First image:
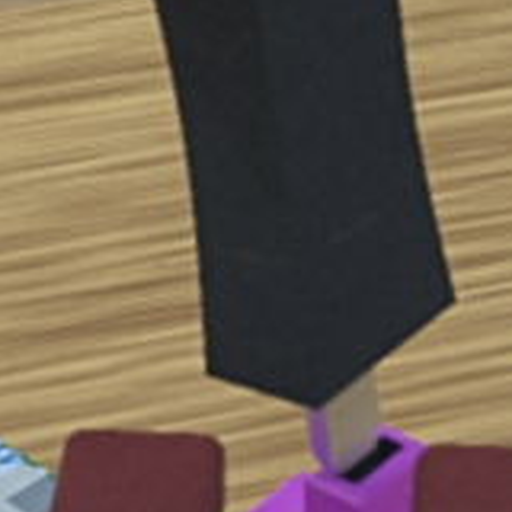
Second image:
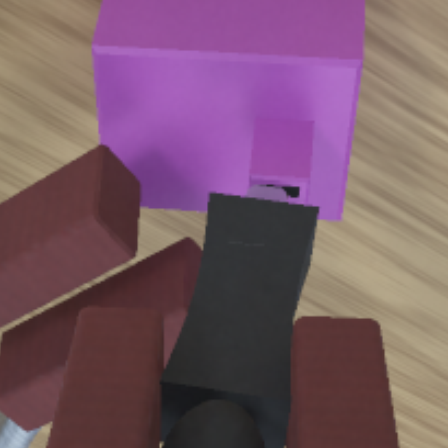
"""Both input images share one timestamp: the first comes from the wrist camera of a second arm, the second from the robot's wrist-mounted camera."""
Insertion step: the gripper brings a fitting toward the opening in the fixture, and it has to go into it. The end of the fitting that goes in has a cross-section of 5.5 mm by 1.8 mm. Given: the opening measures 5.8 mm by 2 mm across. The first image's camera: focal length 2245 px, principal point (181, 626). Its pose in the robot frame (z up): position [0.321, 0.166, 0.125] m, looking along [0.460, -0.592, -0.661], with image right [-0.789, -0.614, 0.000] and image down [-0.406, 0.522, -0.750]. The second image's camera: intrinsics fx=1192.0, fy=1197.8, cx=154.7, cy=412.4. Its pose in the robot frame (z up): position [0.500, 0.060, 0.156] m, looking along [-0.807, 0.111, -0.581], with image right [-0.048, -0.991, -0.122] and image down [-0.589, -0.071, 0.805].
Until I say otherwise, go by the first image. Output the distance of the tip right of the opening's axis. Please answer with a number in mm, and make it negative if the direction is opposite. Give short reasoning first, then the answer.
Tip at (350, 458), opening at (369, 459)
Gap along the axis ≈ 0.7 mm
Pushed straight in, it lands at (349, 466)
Its miss has a component of 19.3 px left
Scale that way ≈ 15.03 px/mm
Offset = 19.3 / 15.03 = 1.3 mm
Answer: -1.3

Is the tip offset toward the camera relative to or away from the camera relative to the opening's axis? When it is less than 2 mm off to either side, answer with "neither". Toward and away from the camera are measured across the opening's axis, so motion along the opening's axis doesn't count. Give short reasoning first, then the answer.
The first image: tip at (350, 458), opening at (369, 459)
The second image: tip at (268, 190), opening at (278, 190)
Let g be the gap along the axis, d the offset away from the first image's camera, and s the offset to the right in the first image
s ≈ -1.3 mm
In the first image it looks 0.0 mm out along the axis: 0.8 g + 0.6 d = 0.0
In the second image it looks 0.0 mm out along the axis: 0.69 g - 0.41 d + 0.6 s = 0.0
Solving: g = 0.6 mm, d = -0.8 mm
Answer: neither

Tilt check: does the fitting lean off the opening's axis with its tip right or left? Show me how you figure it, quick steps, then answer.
Tip at (350, 458)
30 mm back along its center line: (285, 32)
If it were straight, that would be at (376, 41)
The difference has a component of 92.2 px left
At about 17.26 px/mm, that's 92.2 / 17.26 = 5.3 mm
Its back end leans asin(5.3 / 30) = 10° that way, so its tip points right
Answer: right

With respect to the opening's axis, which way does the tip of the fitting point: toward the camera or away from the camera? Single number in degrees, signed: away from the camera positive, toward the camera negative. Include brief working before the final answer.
If it were straight, the fitting would be seen about 53° from end-on
It's seen about 57° from end-on
Its back end leans 57 - 53 = 4° away from the camera, so its tip points toward the camera
Answer: -4

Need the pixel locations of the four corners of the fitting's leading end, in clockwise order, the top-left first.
(324, 470), (361, 441), (375, 445), (339, 475)

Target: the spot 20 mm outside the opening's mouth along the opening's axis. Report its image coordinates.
(387, 197)

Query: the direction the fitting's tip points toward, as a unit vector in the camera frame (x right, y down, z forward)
[0.17, 0.78, 0.60]

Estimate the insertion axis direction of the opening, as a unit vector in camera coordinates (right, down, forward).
[0.00, 0.75, 0.66]

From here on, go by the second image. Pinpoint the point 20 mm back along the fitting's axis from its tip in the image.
(250, 278)

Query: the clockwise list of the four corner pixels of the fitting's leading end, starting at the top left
(254, 184), (282, 188), (281, 196), (253, 192)

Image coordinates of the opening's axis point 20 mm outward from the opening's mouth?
(268, 300)

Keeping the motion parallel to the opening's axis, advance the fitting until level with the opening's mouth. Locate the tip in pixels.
(268, 186)
